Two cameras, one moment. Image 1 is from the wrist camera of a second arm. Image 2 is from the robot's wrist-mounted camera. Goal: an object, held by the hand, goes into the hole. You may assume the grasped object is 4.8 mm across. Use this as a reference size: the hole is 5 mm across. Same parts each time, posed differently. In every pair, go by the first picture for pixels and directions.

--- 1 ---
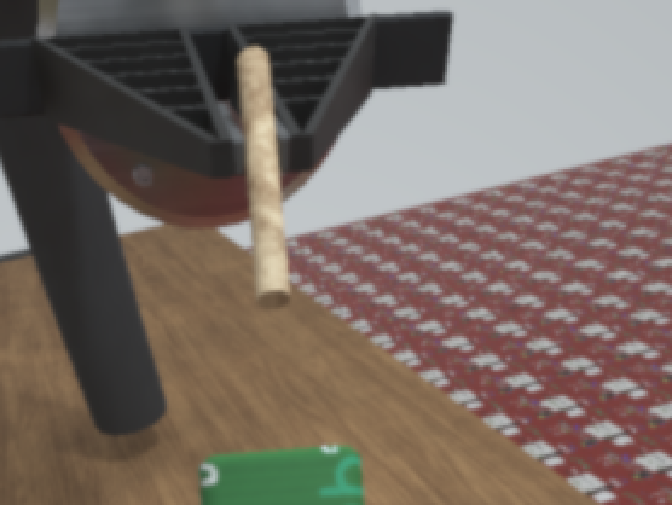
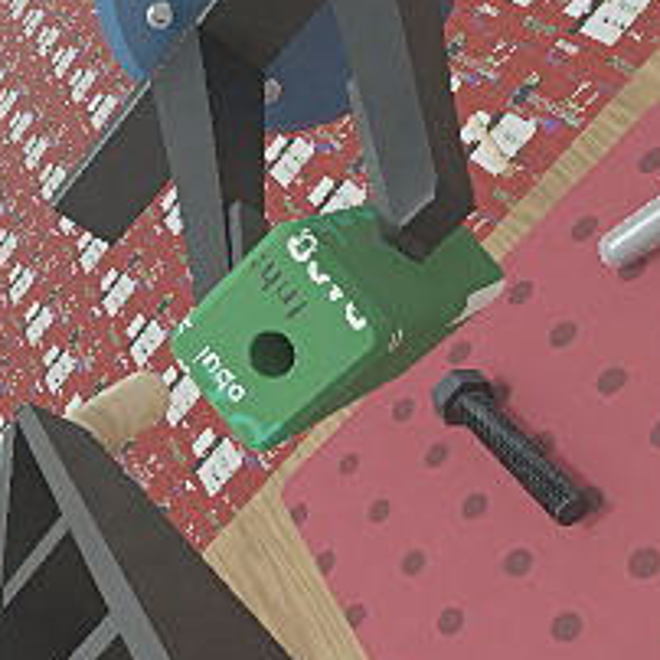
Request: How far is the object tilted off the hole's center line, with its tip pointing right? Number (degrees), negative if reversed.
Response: +1

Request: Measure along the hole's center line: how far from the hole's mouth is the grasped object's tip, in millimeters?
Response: 23.9 mm

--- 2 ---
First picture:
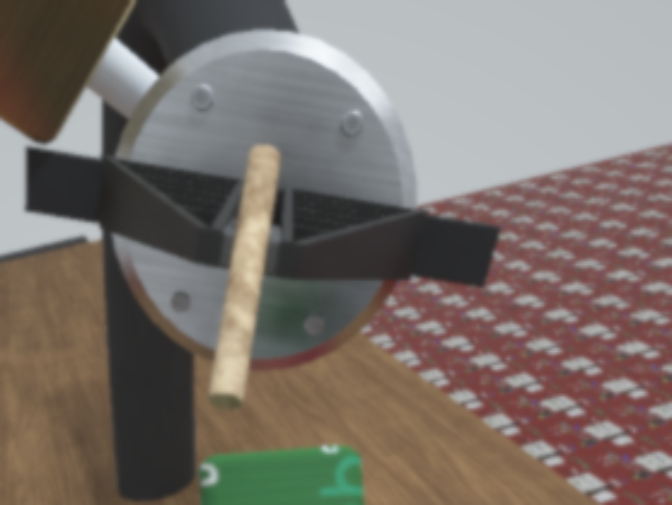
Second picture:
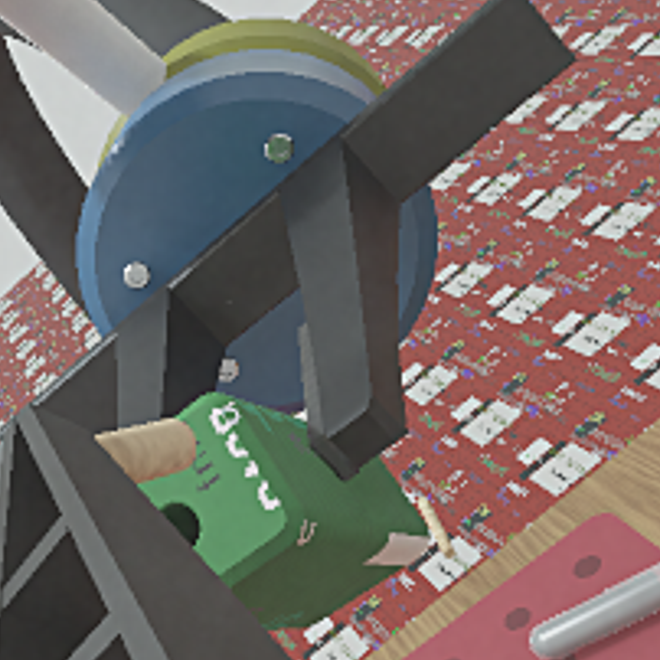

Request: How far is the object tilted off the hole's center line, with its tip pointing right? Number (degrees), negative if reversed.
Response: -11

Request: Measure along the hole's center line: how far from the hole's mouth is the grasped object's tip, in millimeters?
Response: 8.8 mm

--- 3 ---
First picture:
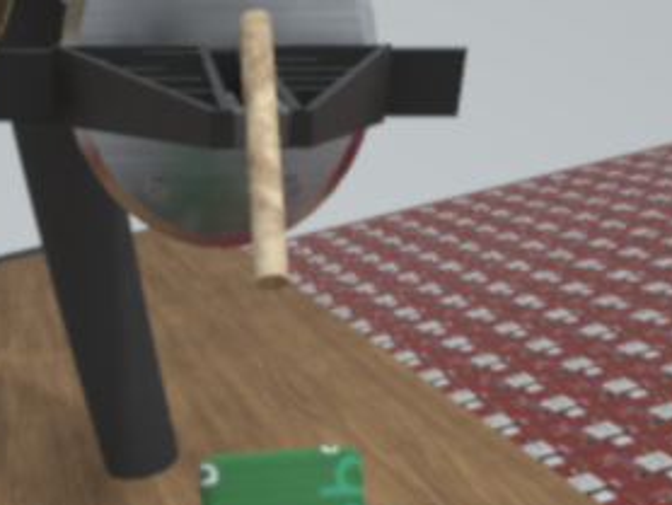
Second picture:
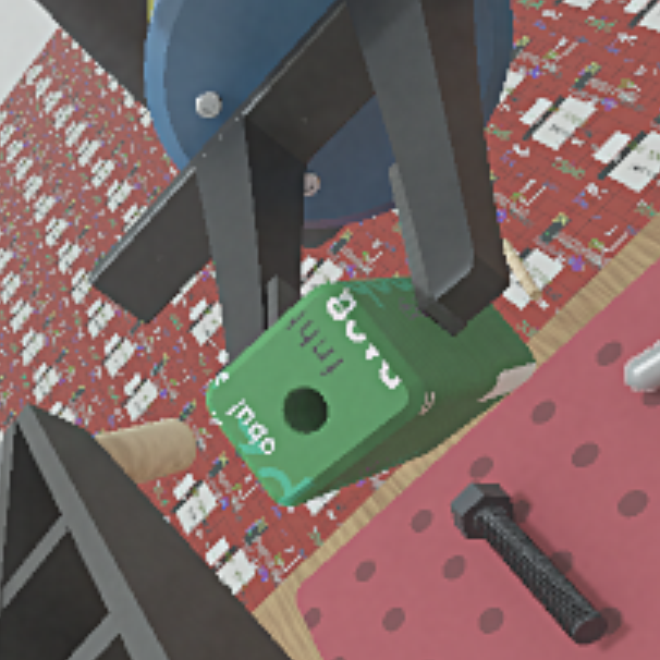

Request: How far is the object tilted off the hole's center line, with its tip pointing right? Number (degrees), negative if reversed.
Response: 0

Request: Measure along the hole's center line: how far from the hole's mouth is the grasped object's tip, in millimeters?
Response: 27.0 mm

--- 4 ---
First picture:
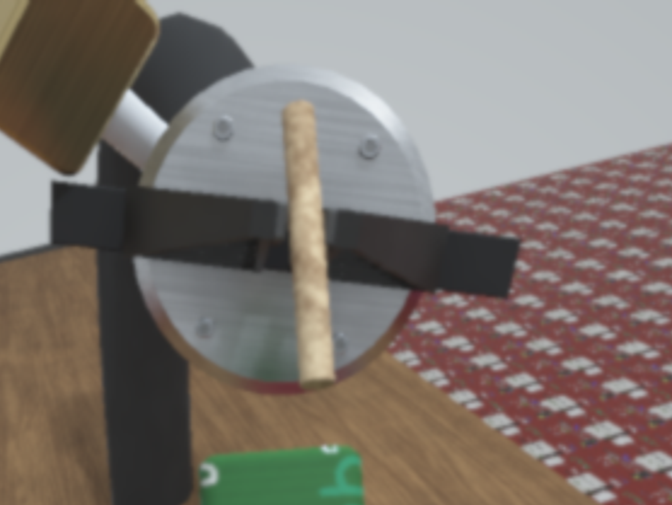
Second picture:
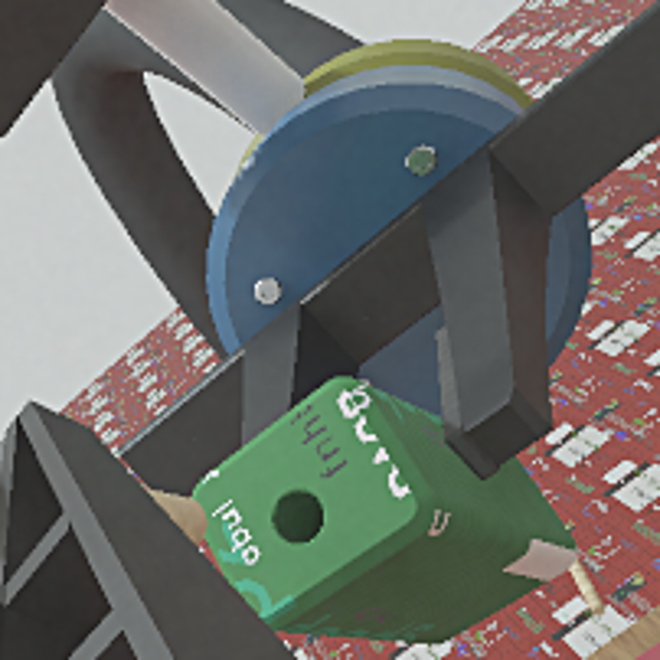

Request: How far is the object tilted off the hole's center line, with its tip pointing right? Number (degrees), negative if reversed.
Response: 0

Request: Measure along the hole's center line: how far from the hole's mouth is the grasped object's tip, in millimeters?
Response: 10.9 mm

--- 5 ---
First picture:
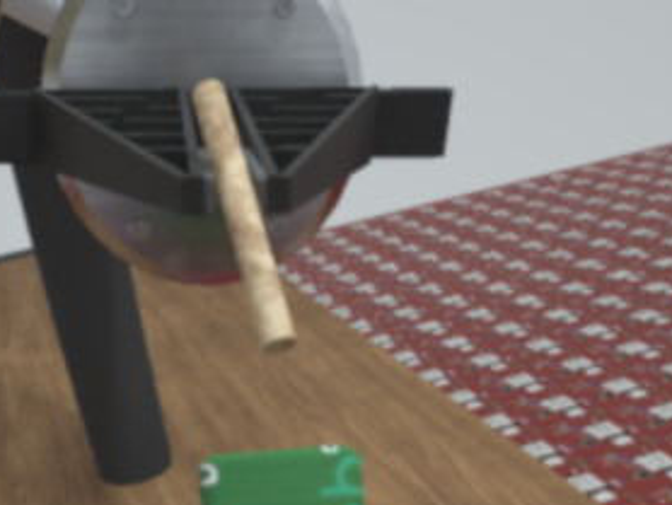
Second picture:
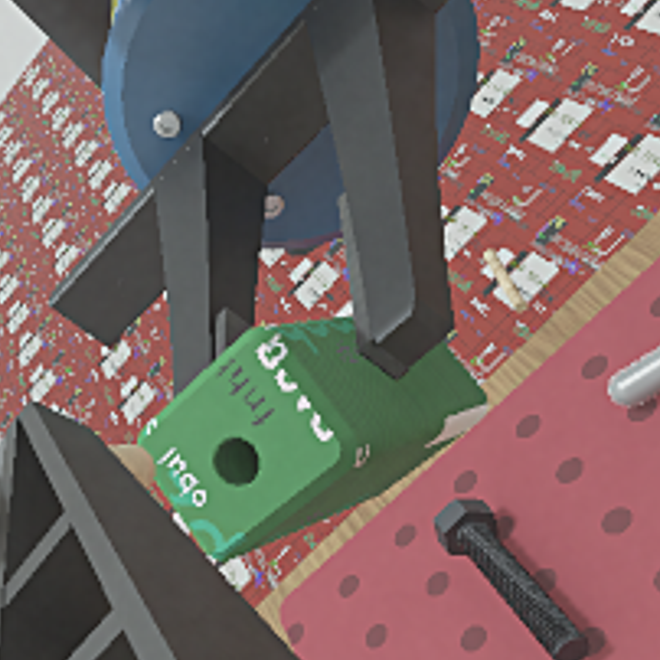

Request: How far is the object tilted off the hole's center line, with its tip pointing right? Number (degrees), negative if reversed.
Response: +11

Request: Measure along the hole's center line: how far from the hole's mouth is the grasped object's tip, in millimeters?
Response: 16.5 mm

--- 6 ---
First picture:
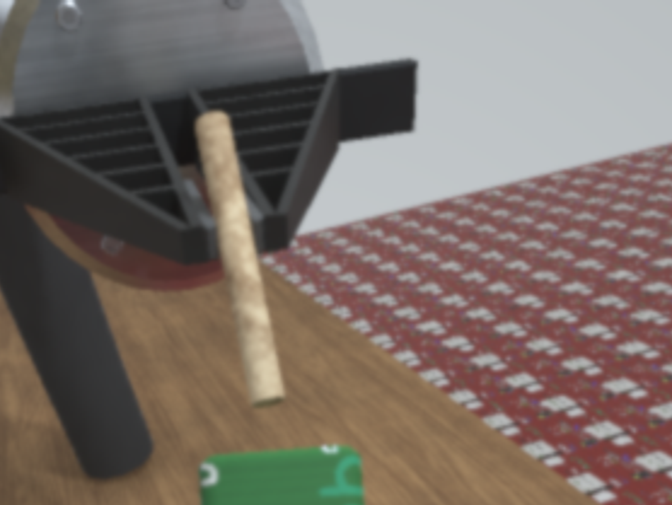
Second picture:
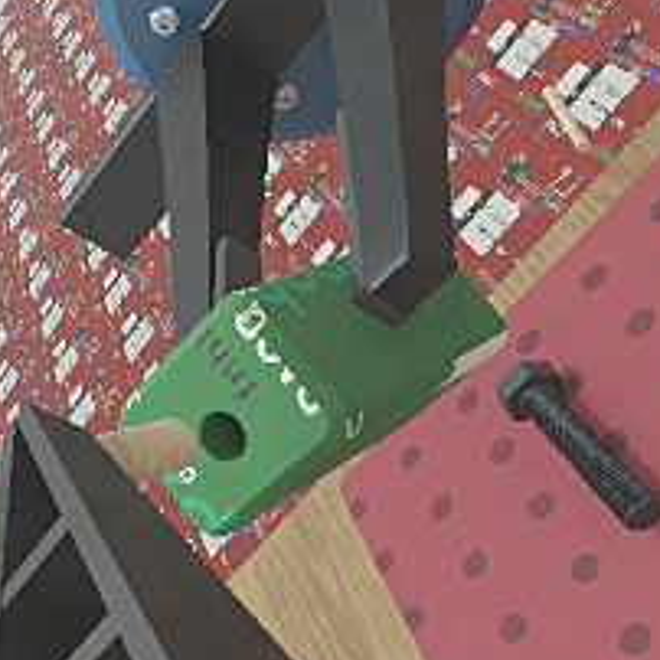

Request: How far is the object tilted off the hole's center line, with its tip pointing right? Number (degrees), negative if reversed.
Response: +8

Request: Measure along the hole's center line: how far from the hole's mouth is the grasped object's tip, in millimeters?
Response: 9.0 mm
